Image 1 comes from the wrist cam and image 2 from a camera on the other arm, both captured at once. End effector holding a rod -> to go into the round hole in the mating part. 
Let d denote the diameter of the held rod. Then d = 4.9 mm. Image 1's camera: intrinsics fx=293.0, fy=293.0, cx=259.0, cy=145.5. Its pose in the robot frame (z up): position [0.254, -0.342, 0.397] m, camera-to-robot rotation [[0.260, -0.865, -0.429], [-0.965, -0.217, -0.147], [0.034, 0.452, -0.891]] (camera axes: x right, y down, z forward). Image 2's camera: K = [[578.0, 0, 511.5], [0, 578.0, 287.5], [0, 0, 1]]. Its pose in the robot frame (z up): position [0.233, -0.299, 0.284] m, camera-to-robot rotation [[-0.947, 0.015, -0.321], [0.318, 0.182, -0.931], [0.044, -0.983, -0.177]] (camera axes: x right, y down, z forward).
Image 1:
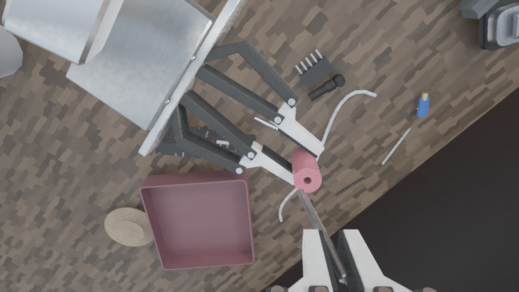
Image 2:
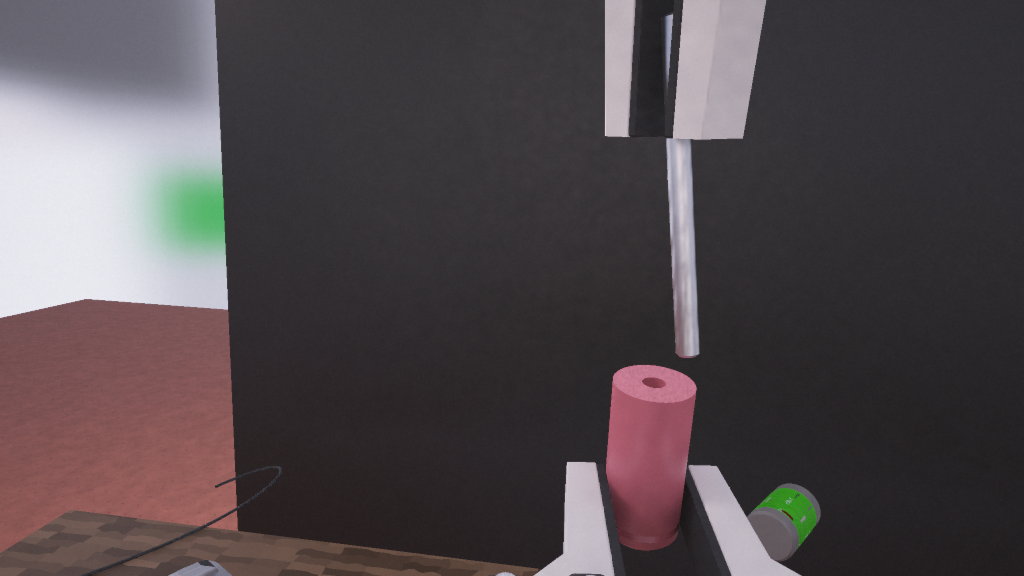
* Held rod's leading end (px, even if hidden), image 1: (300, 191)
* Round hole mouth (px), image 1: (307, 180)
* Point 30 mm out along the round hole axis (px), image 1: (312, 207)
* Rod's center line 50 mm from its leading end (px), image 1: (329, 248)
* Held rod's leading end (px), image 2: (687, 355)
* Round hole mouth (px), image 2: (654, 382)
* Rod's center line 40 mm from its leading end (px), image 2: (679, 163)
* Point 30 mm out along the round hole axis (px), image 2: (667, 248)
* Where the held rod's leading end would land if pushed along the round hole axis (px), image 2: (684, 386)
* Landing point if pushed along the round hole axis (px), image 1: (299, 186)
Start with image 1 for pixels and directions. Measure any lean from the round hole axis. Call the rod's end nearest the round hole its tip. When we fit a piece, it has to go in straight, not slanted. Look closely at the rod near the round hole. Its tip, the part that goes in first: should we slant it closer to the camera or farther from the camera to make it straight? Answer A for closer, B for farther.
B
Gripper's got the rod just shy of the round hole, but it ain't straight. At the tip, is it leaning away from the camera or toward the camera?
Toward
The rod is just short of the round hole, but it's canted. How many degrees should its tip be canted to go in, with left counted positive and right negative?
-11.1°
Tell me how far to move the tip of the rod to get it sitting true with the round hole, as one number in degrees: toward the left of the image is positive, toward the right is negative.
-11.1°
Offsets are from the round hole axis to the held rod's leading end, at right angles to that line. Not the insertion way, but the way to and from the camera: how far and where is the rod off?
3.2 mm too far from the camera
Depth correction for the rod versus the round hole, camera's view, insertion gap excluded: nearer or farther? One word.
nearer
